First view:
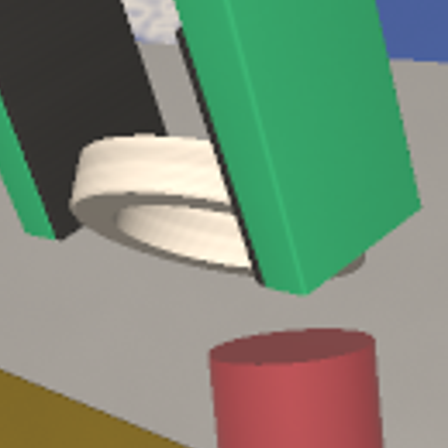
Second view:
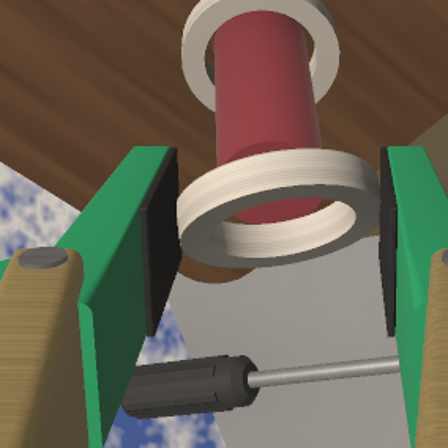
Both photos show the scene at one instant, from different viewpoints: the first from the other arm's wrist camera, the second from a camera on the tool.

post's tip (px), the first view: (291, 346)
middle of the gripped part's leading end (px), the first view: (217, 239)
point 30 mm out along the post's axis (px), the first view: (263, 51)
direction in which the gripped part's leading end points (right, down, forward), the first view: [-0.16, 0.97, -0.18]
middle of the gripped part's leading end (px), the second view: (277, 194)
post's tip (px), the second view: (272, 185)
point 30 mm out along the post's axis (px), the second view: (284, 324)
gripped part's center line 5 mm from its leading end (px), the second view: (282, 227)
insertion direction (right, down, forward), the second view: [-0.10, -0.61, 0.79]
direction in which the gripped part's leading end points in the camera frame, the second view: [-0.18, -0.89, 0.42]
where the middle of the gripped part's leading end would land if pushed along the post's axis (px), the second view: (272, 143)
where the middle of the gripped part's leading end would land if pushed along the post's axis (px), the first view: (230, 362)

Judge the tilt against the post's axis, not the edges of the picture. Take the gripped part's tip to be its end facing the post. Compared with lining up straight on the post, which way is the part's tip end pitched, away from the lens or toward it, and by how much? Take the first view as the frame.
Toward the lens, 22.6°

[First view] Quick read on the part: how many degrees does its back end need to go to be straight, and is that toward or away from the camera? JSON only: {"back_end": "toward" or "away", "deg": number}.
{"back_end": "toward", "deg": 22.6}

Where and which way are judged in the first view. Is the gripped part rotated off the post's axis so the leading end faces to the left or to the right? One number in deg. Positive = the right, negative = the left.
-15.6

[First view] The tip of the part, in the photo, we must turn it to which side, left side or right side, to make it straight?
right

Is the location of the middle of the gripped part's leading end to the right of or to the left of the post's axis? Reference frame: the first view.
left

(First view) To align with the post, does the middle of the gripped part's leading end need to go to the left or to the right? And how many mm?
6 mm right

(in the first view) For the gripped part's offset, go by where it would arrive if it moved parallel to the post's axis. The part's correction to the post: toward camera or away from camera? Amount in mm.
Away from camera, 5 mm.
